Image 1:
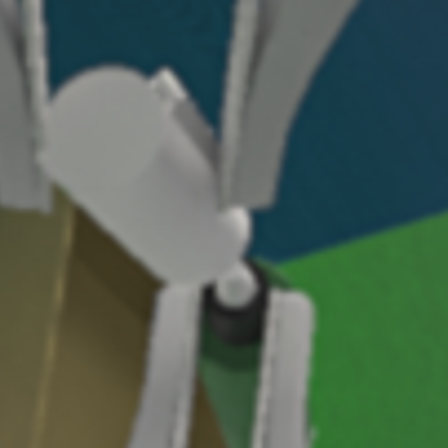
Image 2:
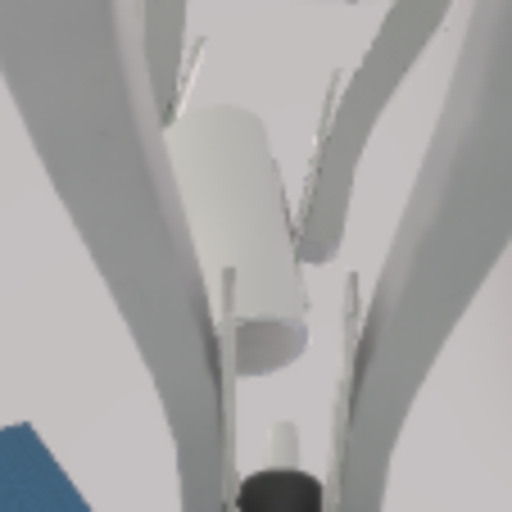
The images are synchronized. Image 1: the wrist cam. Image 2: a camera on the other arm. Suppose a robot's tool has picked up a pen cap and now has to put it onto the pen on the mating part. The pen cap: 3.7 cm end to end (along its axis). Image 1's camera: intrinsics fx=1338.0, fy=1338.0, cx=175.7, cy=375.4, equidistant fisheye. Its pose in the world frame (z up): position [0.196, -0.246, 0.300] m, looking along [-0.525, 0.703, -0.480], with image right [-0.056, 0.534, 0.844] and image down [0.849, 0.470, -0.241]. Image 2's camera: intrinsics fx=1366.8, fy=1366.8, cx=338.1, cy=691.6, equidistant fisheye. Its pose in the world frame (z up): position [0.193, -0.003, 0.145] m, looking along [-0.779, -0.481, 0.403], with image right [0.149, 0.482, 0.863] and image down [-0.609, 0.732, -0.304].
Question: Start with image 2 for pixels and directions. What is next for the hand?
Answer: Tilt the pen cap's rear end 11° right and 2° away from the camera, pivoting on its leading end. Shift the pen cap 4.2 mm right and 0.5 mm toward the camera. Then slide it straight on.
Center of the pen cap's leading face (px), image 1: [194, 233]
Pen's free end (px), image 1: [231, 268]
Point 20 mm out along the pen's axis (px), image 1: [220, 220]
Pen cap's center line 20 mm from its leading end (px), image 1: [147, 182]
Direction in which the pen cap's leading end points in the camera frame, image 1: [0.30, 0.22, 0.93]
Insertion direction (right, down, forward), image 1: [0.11, 0.25, 0.96]
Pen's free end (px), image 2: [283, 427]
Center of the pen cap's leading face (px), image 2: [252, 347]
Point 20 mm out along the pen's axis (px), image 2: [286, 301]
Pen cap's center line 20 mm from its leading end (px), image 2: [230, 229]
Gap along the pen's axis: 12.6 mm
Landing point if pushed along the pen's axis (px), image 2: [249, 429]
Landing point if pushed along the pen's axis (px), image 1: [203, 263]
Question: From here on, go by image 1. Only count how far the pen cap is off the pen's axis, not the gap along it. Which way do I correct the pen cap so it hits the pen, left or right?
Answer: right
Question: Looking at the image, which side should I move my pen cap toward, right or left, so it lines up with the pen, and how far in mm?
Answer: Right, 3.8 mm
